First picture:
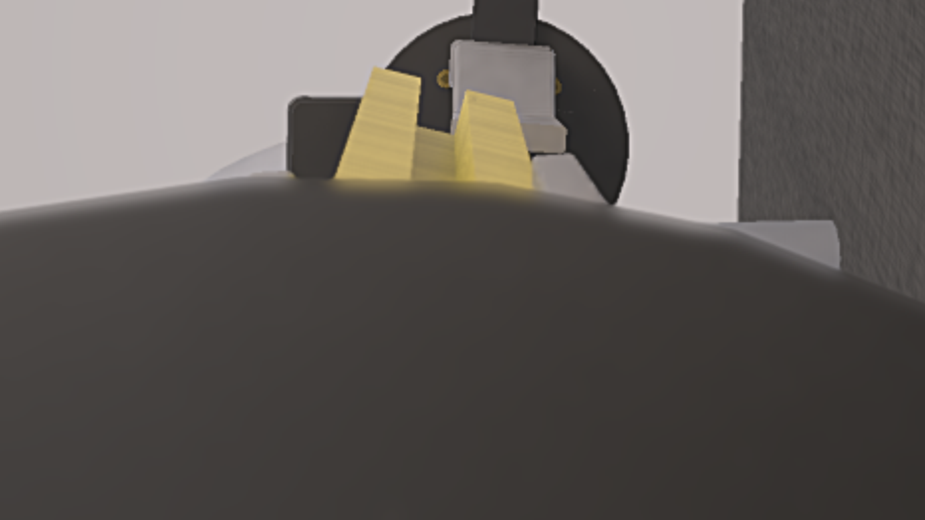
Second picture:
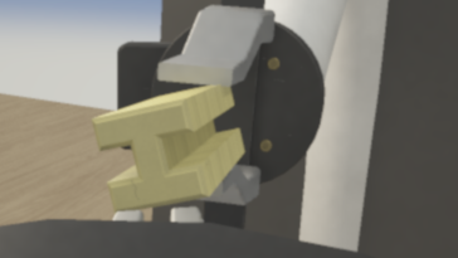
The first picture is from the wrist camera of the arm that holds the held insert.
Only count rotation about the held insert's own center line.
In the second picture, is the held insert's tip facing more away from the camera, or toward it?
toward
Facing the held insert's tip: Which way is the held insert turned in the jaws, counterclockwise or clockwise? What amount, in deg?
counterclockwise, 18 degrees
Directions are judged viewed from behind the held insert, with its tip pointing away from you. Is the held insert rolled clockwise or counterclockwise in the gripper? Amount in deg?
clockwise, 18 degrees
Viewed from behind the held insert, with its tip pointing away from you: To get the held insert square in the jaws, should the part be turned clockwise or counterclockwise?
counterclockwise
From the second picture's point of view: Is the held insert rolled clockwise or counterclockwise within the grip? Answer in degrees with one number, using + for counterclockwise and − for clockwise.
18
